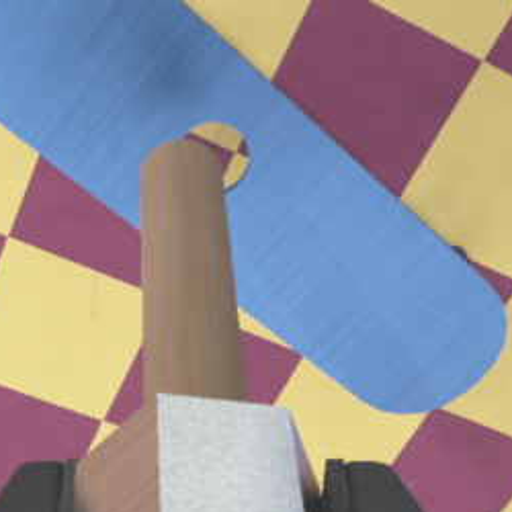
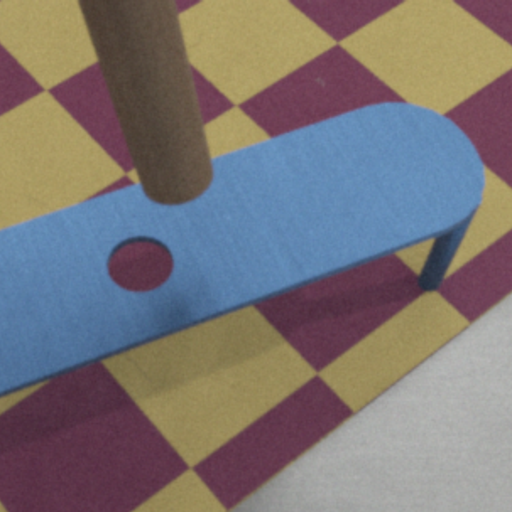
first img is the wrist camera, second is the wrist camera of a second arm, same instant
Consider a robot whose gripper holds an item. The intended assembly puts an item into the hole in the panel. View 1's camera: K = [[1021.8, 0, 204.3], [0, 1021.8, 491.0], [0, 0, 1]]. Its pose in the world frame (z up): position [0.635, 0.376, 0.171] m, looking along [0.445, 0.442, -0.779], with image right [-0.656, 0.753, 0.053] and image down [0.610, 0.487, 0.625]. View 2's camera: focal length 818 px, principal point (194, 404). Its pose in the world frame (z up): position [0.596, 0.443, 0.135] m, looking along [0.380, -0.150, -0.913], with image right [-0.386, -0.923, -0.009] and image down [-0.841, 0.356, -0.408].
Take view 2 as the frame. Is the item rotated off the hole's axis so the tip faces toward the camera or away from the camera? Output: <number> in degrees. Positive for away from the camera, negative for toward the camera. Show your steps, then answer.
If it were straight, the item would be seen about 40° from end-on
It's seen about 46° from end-on
Its back end leans 46 - 40 = 6° away from the camera, so its tip points toward the camera
Final answer: -6
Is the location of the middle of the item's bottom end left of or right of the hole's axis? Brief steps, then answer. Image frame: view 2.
Tip at (177, 177), hole at (140, 263)
Gap along the axis ≈ 19.2 mm
Pushed straight in, it lands at (180, 250)
Its miss has a component of 41.1 px right
Scale that way ≈ 5.78 px/mm
Offset = 41.1 / 5.78 = 7.1 mm
Final answer: right
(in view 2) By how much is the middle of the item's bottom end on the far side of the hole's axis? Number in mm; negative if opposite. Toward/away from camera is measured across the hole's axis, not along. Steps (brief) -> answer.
View 2: tip at (177, 177), hole at (140, 263)
View 1: tip at (181, 177), hole at (212, 160)
Let g be the gap along the axis, d the offset away from view 2's camera, and s the offset to the right in view 2
s ≈ 7.1 mm
In view 2 it looks 12.2 mm out along the axis: 0.56 g + 0.83 d - 0.04 s = 12.2
In view 1 it looks -4.6 mm across the axis (right is positive): -0.93 d - 0.38 s = -4.6
Solving: g = 19.3 mm, d = 2.0 mm
Final answer: 2.0
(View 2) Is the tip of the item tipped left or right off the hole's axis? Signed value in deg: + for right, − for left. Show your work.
Tip at (177, 177)
20 mm back along its center line: (146, 68)
If it were straight, that would be at (173, 75)
The difference has a component of 26.0 px left
At about 7.66 px/mm, that's 26.0 / 7.66 = 3.4 mm
Its back end leans asin(3.4 / 20) = 10° that way, so its tip points right
Final answer: 10
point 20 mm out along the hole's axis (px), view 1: (221, 213)
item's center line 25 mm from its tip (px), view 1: (188, 295)
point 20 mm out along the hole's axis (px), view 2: (131, 188)
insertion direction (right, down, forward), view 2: [0.01, 0.41, 0.91]
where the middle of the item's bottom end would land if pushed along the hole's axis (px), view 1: (176, 128)
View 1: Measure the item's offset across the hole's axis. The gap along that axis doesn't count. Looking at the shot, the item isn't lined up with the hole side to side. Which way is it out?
Left
